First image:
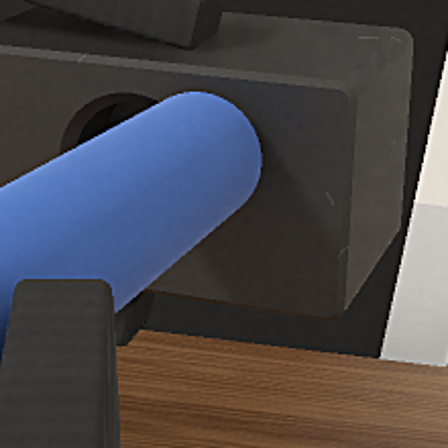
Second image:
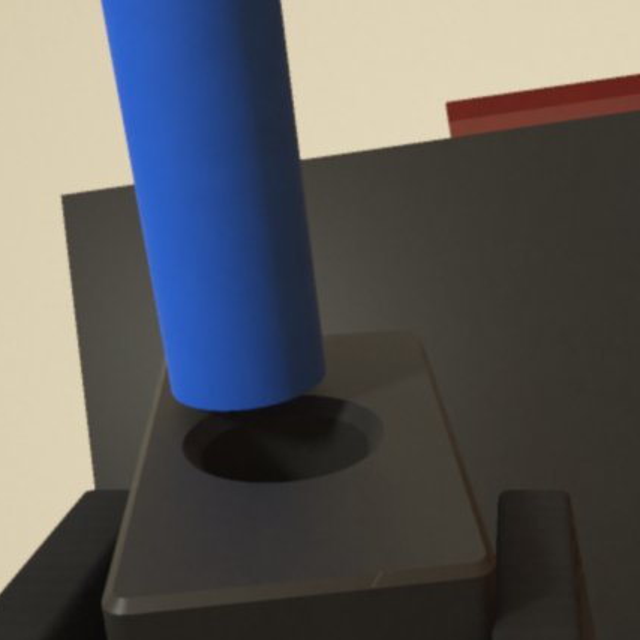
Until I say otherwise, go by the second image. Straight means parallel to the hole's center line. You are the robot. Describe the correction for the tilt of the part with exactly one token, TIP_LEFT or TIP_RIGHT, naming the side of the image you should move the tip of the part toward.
TIP_LEFT

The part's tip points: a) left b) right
b

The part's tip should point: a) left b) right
a

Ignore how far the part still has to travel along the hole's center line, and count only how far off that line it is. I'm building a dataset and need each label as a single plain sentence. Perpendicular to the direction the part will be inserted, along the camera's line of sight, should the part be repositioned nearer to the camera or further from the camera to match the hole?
It should be repositioned nearer to the camera.

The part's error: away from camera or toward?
Away from the camera.

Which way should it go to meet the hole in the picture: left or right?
Right

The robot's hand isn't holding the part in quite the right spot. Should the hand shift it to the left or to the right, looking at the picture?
It should shift it to the right.

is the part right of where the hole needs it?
no
